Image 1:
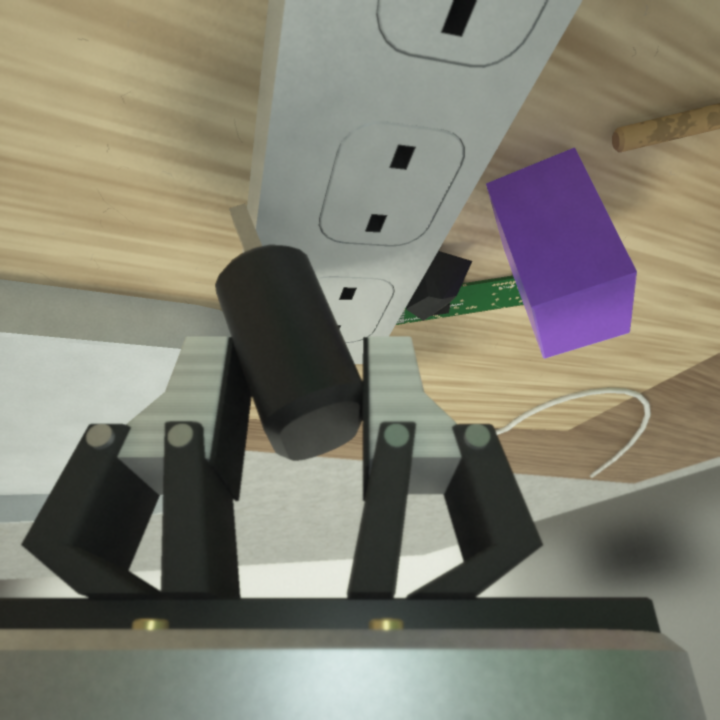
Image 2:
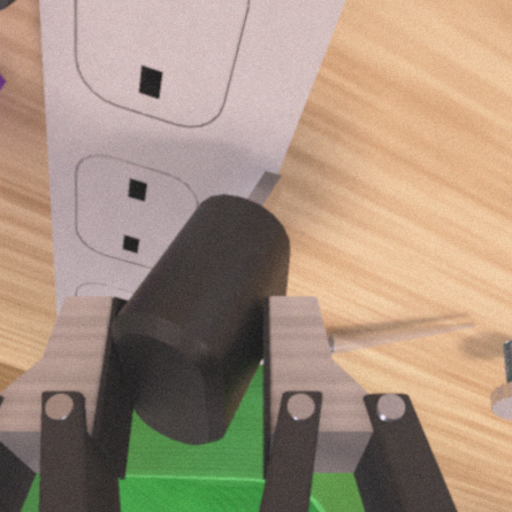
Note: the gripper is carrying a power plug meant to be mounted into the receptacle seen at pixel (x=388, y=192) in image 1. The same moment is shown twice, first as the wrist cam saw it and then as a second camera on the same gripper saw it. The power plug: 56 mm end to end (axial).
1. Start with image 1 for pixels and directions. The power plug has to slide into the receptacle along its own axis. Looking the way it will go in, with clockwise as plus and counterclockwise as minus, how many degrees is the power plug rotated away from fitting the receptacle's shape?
-15°
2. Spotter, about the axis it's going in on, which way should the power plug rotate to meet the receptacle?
Clockwise
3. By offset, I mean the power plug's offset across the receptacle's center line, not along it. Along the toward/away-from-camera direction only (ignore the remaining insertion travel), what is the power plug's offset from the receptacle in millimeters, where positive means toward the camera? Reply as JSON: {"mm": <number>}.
{"mm": -7}
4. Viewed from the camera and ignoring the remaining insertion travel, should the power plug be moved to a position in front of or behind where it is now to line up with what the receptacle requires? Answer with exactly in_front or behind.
in_front
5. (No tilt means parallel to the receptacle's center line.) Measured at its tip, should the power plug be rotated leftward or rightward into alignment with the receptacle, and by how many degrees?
Rightward, 14°
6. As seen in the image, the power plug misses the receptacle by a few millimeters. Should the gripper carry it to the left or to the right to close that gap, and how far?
To the right, 38 mm
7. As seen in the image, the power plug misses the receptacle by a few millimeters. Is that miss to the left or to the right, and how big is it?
To the left, 38 mm
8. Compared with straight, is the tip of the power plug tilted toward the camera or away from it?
The tip is tilted 5° toward the camera.
